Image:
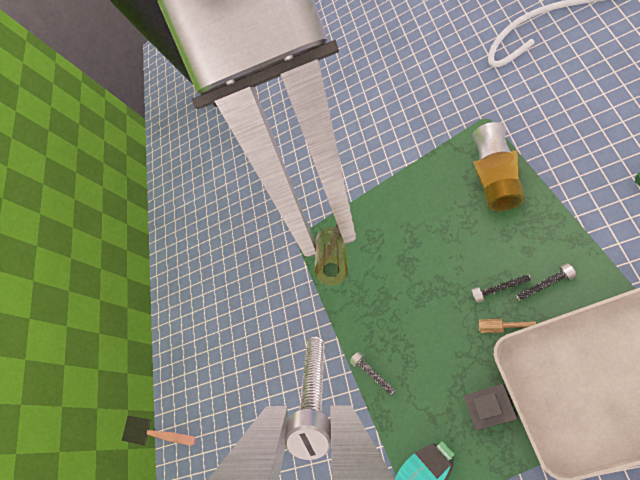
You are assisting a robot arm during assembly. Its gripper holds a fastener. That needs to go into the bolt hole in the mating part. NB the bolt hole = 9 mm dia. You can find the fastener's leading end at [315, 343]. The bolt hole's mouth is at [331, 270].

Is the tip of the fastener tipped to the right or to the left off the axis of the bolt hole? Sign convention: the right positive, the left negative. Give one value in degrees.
1
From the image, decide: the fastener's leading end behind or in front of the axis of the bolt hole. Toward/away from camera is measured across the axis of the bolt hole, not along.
behind
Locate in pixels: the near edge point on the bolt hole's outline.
[331, 263]
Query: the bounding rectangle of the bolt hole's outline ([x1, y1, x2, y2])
[323, 263, 339, 277]
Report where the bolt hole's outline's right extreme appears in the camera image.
[339, 270]
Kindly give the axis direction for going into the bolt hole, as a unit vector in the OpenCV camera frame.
[0.02, -0.40, 0.92]
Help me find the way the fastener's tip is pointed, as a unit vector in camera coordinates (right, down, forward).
[0.04, -0.40, 0.92]
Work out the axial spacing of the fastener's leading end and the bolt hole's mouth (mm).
62.5
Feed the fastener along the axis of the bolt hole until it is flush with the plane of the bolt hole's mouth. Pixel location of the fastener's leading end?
[318, 276]
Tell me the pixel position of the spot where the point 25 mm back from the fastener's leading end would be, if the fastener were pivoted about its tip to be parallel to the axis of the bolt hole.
[313, 383]
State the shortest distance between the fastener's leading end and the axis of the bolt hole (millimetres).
7.9
